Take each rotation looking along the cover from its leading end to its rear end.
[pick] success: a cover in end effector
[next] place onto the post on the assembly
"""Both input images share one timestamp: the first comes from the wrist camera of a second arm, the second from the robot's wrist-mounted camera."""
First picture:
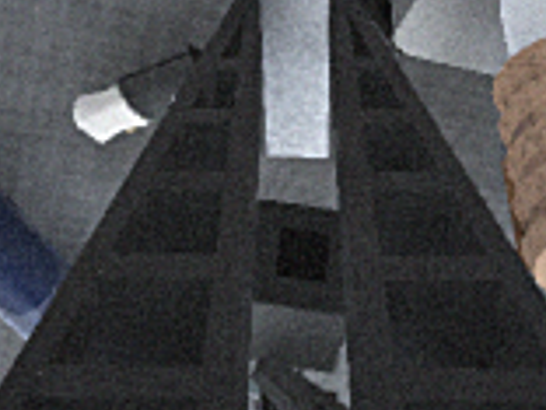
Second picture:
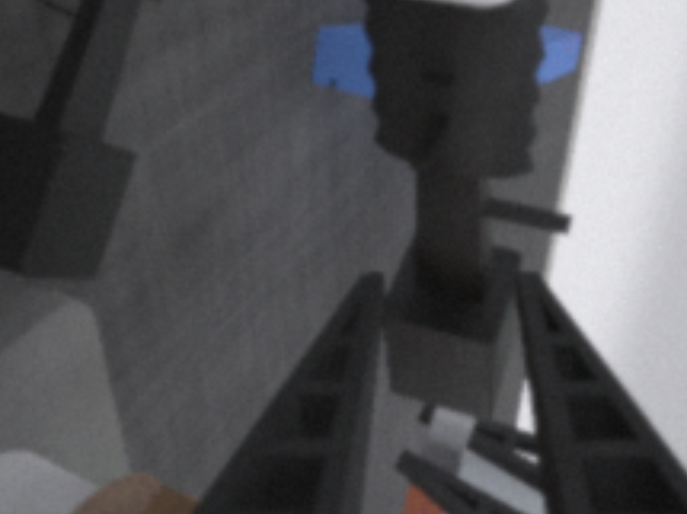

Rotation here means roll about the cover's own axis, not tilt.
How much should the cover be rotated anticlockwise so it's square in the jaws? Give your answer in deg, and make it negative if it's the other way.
-18

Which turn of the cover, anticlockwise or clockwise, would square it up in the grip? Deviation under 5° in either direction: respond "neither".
Clockwise

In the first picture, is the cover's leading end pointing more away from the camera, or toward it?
Toward
